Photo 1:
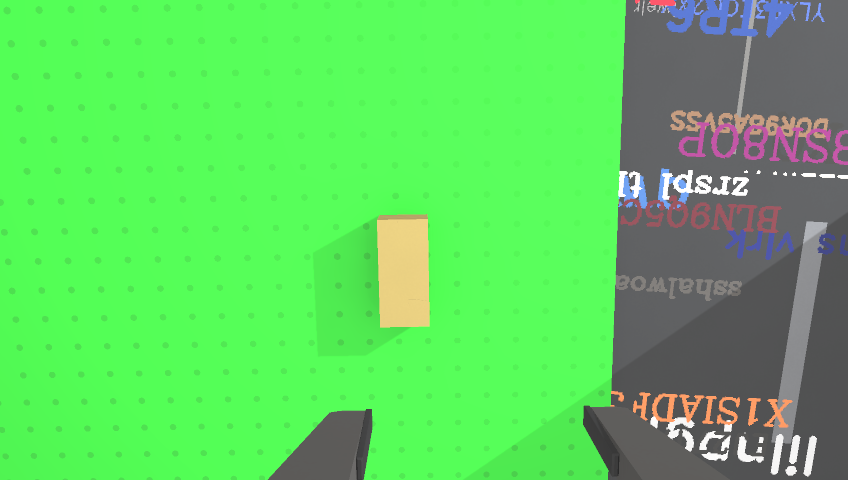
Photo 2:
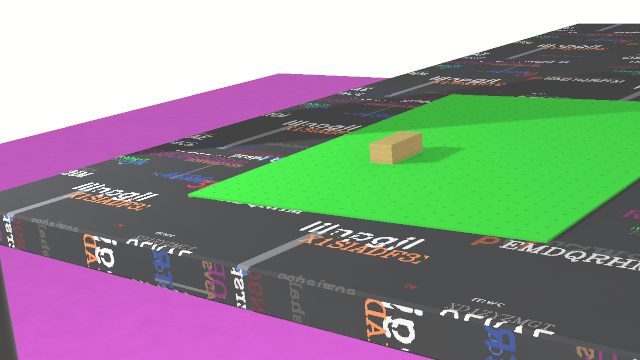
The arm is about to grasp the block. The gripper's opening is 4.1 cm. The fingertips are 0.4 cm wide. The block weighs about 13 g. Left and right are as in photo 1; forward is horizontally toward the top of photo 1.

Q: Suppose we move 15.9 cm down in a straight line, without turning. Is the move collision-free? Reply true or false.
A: false
